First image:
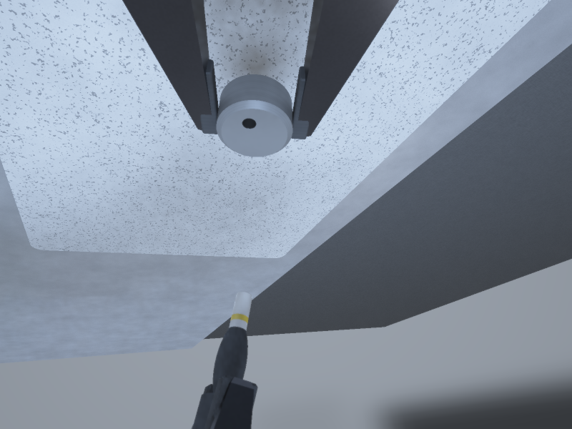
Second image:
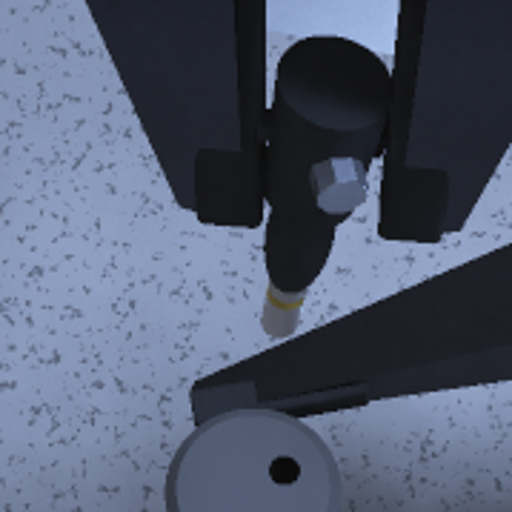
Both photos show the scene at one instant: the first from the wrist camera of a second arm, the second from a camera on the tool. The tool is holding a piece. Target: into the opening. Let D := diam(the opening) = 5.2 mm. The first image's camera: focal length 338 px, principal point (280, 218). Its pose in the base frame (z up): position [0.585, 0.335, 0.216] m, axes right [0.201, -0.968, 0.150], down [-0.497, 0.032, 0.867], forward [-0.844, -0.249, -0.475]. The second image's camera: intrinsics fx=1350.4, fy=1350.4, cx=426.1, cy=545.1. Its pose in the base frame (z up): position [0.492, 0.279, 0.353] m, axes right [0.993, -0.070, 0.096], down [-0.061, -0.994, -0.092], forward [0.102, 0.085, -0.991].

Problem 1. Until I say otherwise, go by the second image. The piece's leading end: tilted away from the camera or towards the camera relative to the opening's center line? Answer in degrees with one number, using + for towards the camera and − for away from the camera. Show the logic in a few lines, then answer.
If it were straight, the piece would be seen about 24° from end-on
It's seen about 33° from end-on
Its back end leans 33 - 24 = 9° away from the camera, so its leading end points towards the camera
Final answer: 9

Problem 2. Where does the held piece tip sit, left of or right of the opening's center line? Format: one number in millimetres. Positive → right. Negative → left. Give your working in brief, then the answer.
Leading end at (278, 323), opening at (284, 470)
Gap along the axis ≈ 67.3 mm
Pushed straight in, it lands at (283, 481)
Its miss has a component of 1.2 px left
Scale that way ≈ 5.83 px/mm
Offset = 1.2 / 5.83 = 0.2 mm
Final answer: -0.2

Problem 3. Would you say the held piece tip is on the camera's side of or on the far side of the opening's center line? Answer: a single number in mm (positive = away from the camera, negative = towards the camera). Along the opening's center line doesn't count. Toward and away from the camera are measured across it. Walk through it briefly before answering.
The second image: leading end at (278, 323), opening at (284, 470)
The first image: leading end at (244, 295), opening at (249, 123)
Let g be the gap along the axis, d the offset away from the second image's camera, and s the offset to the right in the second image
s ≈ -0.2 mm
In the second image it looks 18.3 mm out along the axis: 0.3 g + 0.95 d = 18.3
In the first image it looks 46.6 mm out along the axis: 0.69 g - 0.07 d - 0.72 s = 46.6
Solving: g = 67.1 mm, d = -1.9 mm
Final answer: -1.9

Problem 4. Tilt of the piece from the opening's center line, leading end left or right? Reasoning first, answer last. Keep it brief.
Leading end at (278, 323)
30 mm back along its center line: (315, 169)
If it were straight, that would be at (275, 204)
The difference has a component of 41.1 px right
At about 9.69 px/mm, that's 41.1 / 9.69 = 4.2 mm
Its back end leans asin(4.2 / 30) = 8° that way, so its leading end points left
Final answer: Left
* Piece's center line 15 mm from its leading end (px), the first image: (233, 348)
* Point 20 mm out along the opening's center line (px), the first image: (246, 164)
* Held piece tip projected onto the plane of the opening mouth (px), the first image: (254, 125)

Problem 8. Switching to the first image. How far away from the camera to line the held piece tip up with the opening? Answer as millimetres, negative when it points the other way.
-0.4
